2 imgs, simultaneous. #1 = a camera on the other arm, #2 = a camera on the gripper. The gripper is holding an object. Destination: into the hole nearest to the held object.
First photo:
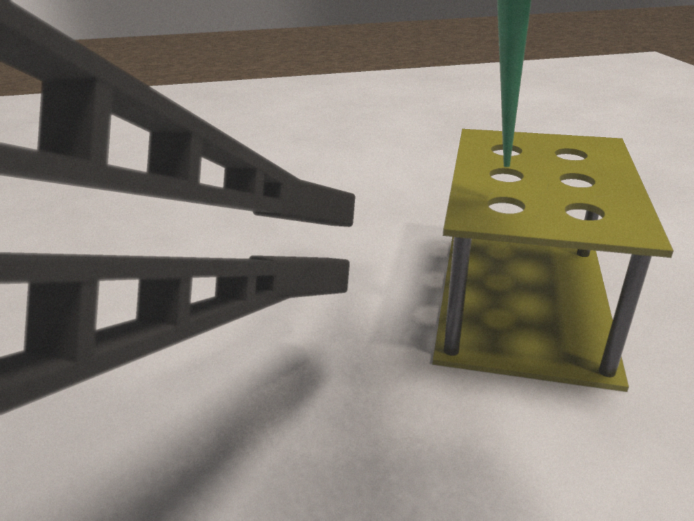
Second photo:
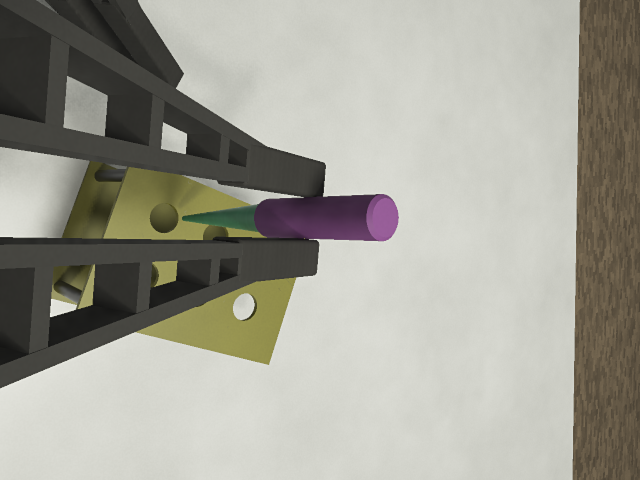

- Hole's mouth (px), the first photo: (506, 204)
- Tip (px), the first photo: (506, 166)
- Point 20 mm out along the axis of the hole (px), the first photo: (515, 140)
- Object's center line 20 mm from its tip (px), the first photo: (509, 96)
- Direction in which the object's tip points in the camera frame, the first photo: [0.08, 0.89, 0.45]
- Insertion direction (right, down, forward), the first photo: [0.02, 0.84, 0.53]
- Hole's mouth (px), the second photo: (164, 218)
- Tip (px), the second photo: (184, 218)
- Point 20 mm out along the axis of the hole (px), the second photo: (187, 221)
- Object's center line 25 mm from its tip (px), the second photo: (223, 218)
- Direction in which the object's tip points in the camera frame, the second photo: [-0.67, -0.02, 0.74]
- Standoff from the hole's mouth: 11 mm
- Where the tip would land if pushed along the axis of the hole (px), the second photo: (171, 216)
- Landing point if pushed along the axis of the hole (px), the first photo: (501, 201)

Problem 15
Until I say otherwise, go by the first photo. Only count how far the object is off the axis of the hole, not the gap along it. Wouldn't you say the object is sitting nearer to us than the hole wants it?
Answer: No

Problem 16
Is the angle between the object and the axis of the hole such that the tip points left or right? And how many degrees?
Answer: 4.9 degrees right

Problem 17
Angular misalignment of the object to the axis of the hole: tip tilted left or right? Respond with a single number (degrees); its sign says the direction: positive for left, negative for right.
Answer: -4.9

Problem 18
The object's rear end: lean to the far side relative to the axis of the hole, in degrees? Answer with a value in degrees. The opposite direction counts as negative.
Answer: 4.2

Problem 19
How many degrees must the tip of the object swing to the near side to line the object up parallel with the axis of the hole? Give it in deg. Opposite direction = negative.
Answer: -4.2
